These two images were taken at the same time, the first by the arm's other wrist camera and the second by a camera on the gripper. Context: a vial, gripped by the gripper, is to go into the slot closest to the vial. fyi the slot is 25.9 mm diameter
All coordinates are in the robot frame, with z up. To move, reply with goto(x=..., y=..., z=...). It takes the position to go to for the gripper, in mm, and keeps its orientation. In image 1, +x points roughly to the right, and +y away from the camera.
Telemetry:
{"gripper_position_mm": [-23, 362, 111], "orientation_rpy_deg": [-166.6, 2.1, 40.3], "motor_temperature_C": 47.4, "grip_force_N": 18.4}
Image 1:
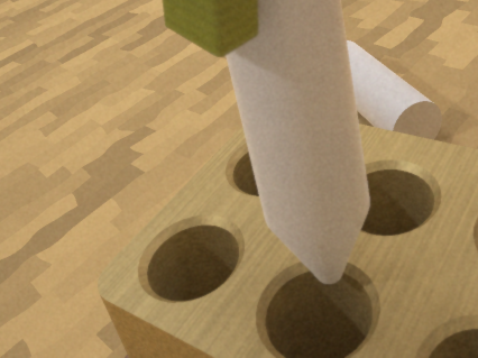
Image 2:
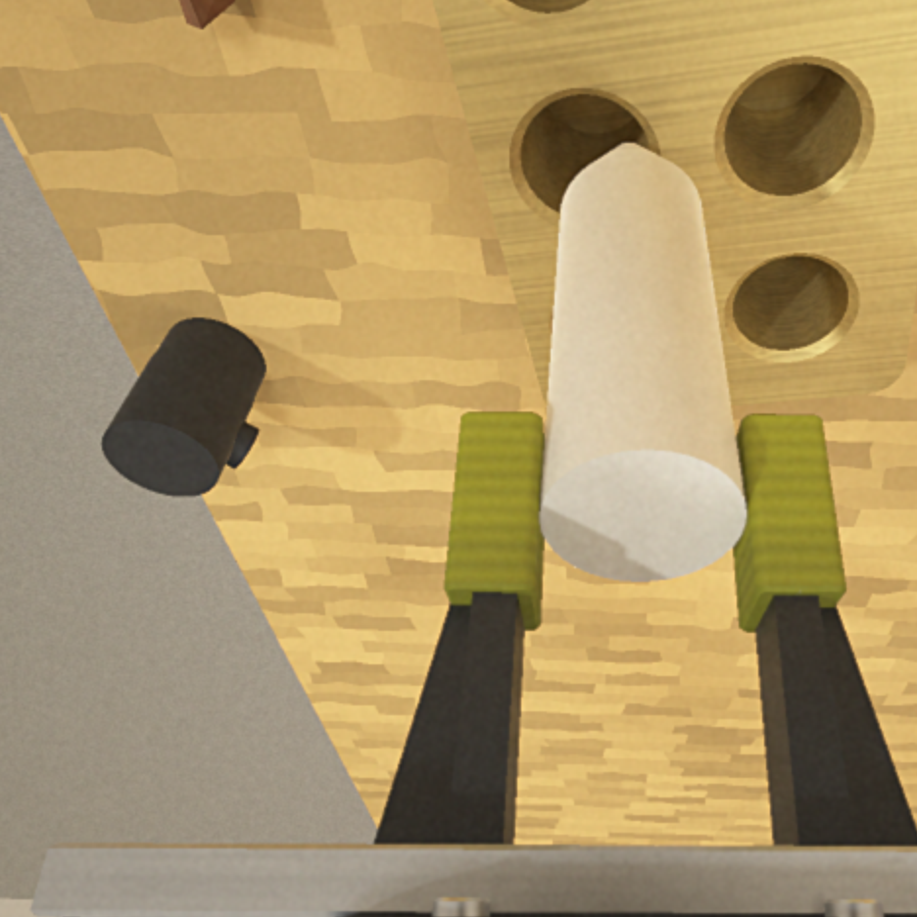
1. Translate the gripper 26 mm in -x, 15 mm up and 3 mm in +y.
goto(x=-49, y=365, z=126)
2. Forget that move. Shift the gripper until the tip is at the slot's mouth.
goto(x=-28, y=355, z=109)
